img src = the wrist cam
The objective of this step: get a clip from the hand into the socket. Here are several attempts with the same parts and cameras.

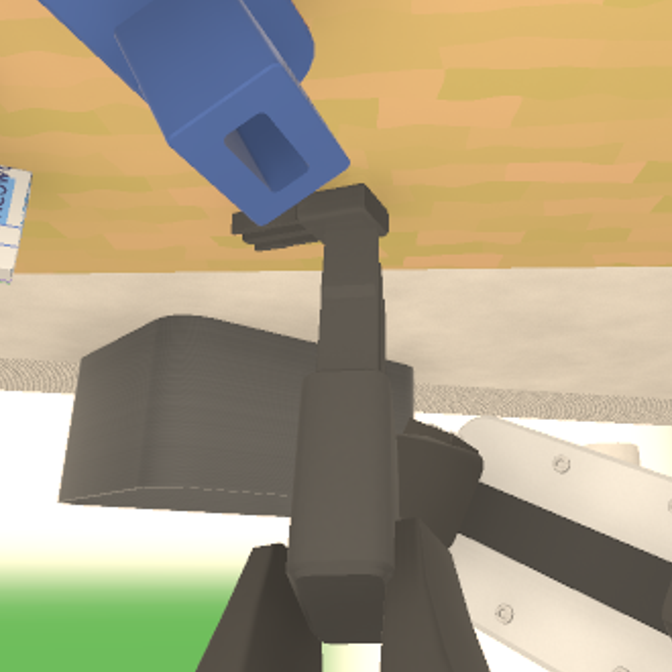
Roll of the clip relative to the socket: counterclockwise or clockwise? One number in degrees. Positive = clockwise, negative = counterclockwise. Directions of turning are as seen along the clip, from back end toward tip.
19
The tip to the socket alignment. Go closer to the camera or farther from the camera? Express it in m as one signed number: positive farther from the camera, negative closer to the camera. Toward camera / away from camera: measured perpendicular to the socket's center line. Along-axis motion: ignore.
0.003
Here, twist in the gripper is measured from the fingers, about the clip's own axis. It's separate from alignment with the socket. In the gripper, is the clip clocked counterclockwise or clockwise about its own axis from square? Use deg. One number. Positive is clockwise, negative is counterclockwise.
19
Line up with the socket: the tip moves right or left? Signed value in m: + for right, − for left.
-0.003

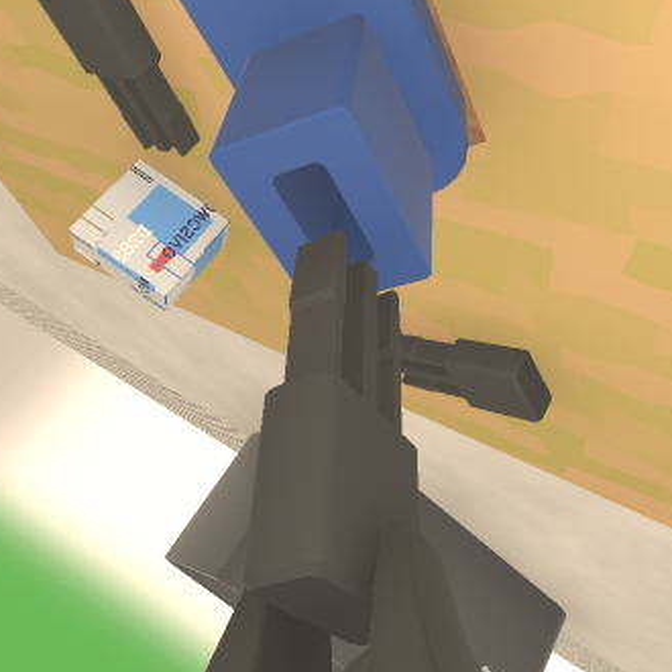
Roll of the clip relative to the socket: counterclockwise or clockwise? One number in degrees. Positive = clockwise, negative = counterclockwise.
-7
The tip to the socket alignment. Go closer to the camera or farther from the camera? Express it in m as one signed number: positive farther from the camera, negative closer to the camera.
-0.006
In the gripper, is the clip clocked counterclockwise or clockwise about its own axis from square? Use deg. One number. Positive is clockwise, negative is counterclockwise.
-7
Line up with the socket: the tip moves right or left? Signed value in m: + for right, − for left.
-0.005

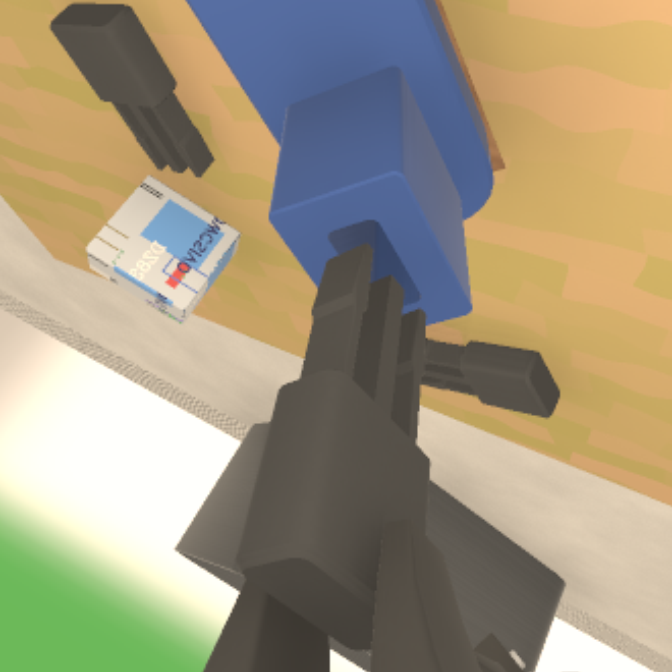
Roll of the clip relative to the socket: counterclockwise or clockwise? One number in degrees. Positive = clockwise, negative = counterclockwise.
-10
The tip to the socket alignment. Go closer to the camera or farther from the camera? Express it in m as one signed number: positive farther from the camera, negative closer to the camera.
0.000
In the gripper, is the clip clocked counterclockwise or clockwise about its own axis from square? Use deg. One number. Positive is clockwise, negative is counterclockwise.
-10
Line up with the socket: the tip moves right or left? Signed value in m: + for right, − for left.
0.000

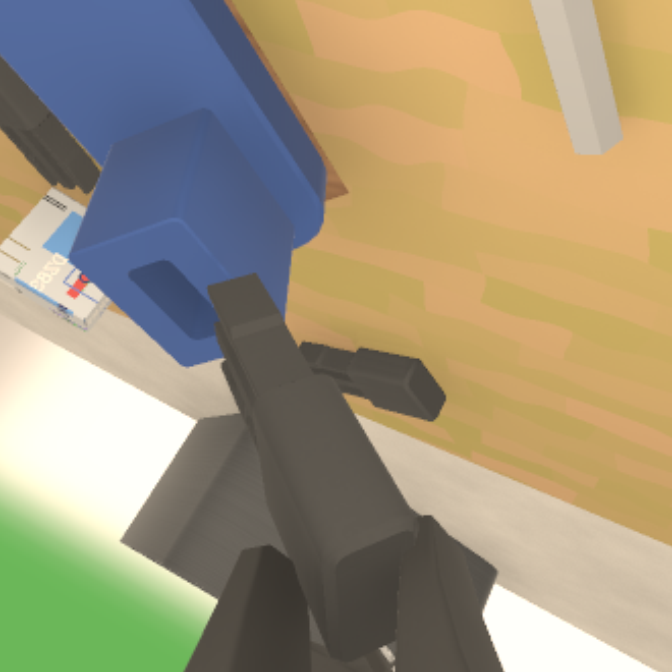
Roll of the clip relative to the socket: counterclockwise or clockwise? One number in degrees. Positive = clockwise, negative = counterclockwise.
26
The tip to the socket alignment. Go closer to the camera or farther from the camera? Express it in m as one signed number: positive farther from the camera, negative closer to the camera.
0.009
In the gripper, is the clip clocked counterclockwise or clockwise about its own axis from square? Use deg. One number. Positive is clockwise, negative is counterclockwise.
26
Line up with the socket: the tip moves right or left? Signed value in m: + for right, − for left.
-0.009

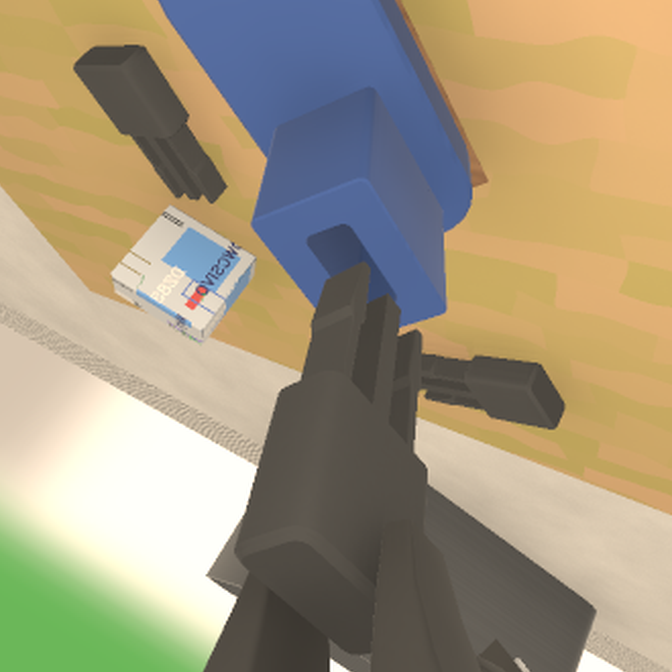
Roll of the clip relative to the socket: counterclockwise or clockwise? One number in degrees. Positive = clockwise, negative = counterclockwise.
-7
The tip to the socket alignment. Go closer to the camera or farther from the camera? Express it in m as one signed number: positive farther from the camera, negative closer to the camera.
0.002
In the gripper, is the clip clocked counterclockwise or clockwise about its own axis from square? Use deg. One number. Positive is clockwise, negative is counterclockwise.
-10
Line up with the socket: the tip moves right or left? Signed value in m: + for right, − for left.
-0.004

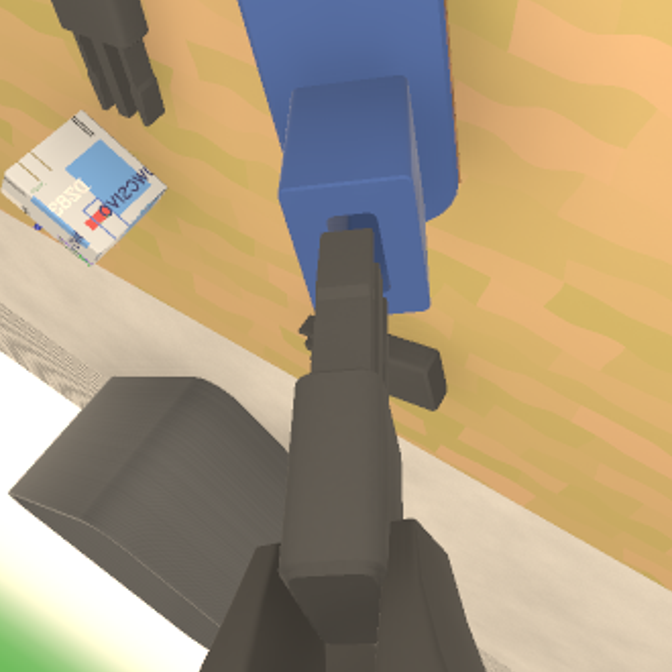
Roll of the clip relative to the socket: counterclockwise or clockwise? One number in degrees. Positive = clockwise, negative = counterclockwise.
0
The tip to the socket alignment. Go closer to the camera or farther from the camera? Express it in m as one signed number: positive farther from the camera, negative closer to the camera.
0.010
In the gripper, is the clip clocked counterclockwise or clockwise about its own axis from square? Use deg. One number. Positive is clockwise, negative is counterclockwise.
15
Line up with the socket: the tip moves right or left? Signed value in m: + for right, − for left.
0.001

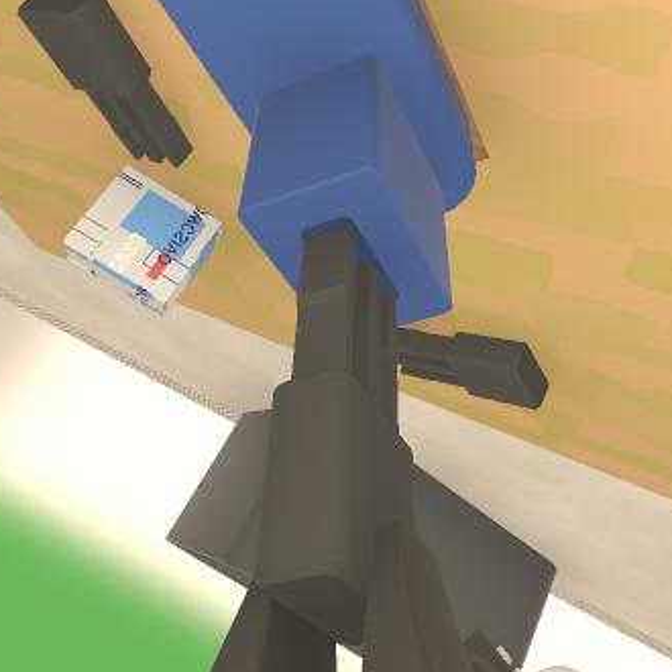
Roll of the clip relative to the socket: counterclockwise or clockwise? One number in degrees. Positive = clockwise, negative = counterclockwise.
0
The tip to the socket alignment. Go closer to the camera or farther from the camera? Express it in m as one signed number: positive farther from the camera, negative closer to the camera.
0.000
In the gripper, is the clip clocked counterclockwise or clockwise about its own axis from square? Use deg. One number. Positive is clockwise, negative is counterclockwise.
0
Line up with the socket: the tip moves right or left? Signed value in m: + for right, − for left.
0.000

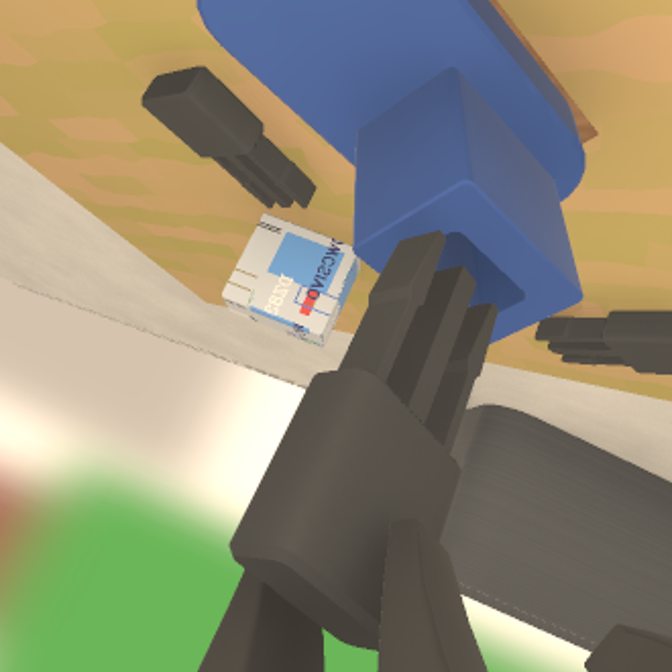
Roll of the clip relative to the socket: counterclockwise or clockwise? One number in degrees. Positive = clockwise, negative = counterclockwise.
4
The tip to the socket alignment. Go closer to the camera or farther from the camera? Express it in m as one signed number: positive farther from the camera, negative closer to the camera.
0.005
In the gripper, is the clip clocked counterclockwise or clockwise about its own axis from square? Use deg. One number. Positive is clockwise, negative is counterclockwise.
-11
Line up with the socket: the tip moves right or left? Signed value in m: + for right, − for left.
0.003
